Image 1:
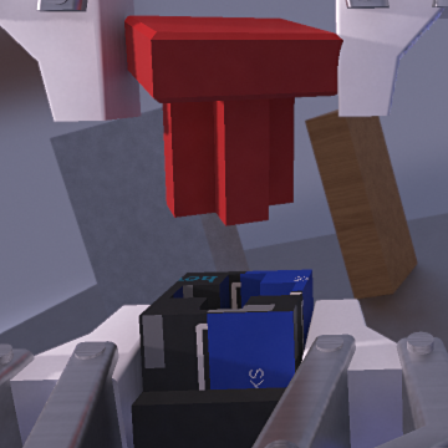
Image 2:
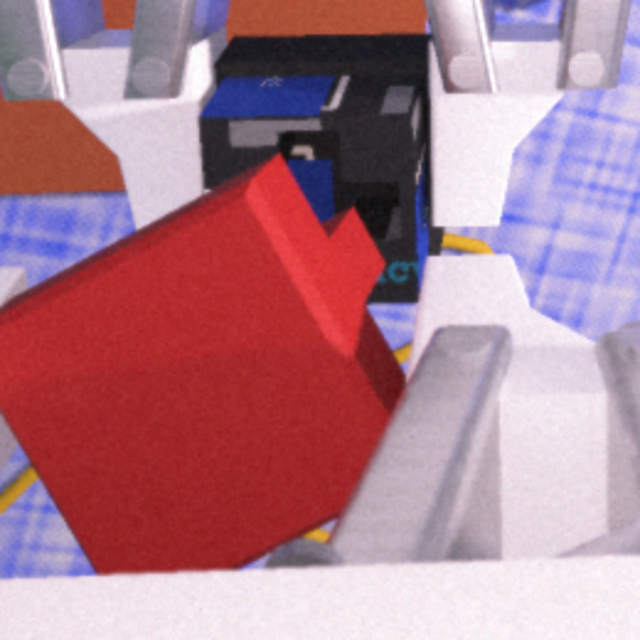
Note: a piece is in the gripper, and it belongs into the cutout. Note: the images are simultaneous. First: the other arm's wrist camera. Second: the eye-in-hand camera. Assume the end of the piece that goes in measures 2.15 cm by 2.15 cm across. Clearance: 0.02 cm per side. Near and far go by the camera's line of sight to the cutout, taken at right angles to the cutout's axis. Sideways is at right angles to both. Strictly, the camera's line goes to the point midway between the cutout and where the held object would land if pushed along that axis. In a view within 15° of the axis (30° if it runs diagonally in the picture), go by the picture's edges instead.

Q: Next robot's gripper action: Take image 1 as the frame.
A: Tilt the piece's rear end 10 degrees to the far side, pivoting on its tip. Twist it 29 degrees clockwise, as seen from its rear end. Then slide it straight in.
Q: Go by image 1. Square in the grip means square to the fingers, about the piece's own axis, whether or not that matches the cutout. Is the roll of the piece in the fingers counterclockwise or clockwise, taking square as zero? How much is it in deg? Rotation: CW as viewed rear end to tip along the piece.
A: counterclockwise, 28 degrees
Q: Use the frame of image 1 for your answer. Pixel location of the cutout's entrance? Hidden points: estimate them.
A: (234, 290)
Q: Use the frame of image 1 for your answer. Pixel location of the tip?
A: (231, 203)
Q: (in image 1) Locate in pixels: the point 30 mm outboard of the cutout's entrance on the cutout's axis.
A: (227, 131)
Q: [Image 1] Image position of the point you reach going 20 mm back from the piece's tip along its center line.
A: (229, 97)
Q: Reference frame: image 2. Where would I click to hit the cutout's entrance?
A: (311, 212)
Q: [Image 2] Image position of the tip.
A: (286, 279)
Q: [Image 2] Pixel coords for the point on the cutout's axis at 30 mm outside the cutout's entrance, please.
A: (261, 345)
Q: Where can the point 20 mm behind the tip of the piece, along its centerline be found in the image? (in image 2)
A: (231, 351)
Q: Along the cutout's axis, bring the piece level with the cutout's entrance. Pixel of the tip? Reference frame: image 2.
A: (311, 212)
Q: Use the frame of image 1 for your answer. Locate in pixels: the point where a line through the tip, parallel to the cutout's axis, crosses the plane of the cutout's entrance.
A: (235, 290)
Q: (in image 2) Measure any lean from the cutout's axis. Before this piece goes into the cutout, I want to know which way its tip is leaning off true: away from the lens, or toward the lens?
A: Away from the lens
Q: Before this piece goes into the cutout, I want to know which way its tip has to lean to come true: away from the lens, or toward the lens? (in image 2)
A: Toward the lens
